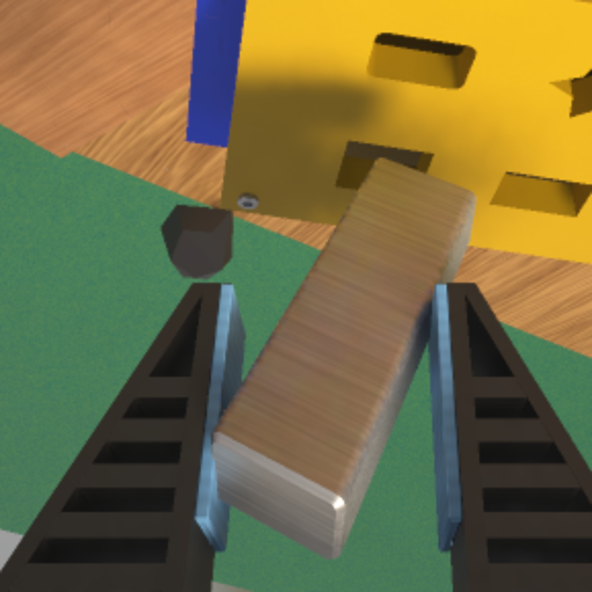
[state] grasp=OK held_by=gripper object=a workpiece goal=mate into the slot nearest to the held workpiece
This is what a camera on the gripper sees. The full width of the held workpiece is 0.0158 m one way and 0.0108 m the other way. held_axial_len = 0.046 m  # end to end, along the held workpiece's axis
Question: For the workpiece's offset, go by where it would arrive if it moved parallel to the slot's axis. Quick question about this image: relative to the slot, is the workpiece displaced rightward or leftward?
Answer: It's displaced rightward.
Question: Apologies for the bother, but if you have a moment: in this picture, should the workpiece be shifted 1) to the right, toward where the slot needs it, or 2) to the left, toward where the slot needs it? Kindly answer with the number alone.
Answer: 2
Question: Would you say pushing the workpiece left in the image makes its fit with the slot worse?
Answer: No
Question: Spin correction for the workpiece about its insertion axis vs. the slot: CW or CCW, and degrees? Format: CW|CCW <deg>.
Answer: CW 9.3
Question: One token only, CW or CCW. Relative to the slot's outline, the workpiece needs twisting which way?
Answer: CW
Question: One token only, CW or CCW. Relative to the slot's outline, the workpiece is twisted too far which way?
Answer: CCW
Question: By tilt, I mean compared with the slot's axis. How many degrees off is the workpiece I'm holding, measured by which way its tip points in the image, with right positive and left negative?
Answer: 19.8°
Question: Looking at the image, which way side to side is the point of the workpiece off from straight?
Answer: Right
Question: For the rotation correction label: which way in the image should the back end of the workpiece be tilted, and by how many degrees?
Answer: Right, 19.8°
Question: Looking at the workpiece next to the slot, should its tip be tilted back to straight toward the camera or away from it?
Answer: Its tip should be tilted back toward the camera.
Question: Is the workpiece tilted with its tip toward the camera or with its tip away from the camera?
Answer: It's tilted 16.4° with its tip away from the camera.
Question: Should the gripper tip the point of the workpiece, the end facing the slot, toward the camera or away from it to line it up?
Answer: Toward the camera
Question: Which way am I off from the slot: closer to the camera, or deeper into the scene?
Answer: Deeper into the scene.
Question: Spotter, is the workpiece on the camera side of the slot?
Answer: No
